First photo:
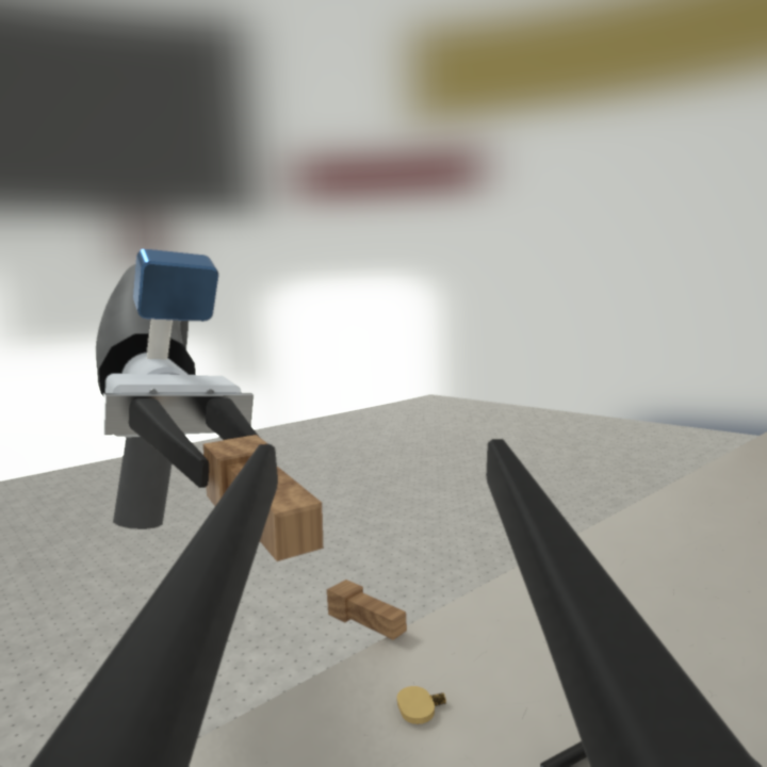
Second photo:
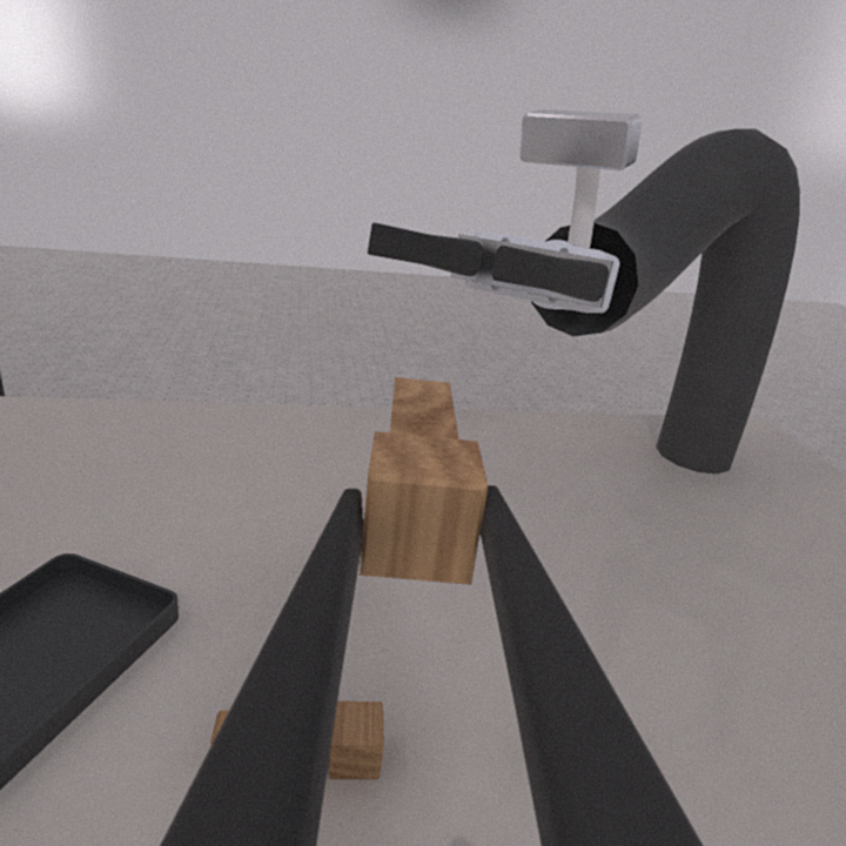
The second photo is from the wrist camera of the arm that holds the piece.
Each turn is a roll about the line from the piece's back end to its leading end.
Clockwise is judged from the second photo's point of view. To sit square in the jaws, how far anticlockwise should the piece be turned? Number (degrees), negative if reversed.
7
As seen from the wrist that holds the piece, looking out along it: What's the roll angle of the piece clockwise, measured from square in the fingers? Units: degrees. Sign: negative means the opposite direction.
7
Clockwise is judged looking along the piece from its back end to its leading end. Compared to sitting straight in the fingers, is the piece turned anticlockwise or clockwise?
Clockwise
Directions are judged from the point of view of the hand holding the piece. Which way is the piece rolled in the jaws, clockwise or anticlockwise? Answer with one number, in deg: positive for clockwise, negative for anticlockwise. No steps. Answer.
7
